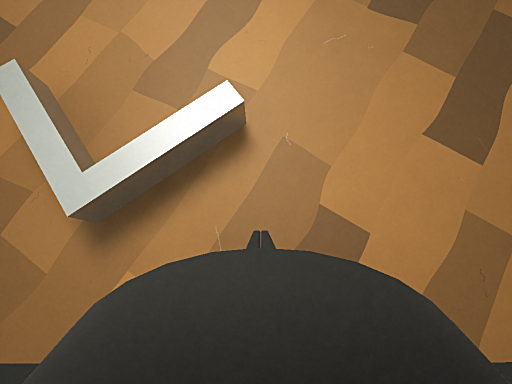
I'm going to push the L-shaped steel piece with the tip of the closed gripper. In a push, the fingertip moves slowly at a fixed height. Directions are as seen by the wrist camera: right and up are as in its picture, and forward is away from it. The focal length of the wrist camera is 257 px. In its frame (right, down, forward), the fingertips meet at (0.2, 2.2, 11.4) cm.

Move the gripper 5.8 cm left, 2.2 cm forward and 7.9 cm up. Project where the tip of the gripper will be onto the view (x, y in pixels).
(151, 85)

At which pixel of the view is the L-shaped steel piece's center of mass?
(110, 142)

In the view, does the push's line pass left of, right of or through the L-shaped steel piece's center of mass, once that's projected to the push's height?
Right of it

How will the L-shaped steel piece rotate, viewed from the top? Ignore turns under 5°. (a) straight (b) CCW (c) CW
b

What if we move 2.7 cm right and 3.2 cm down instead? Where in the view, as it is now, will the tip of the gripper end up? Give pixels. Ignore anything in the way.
(321, 313)
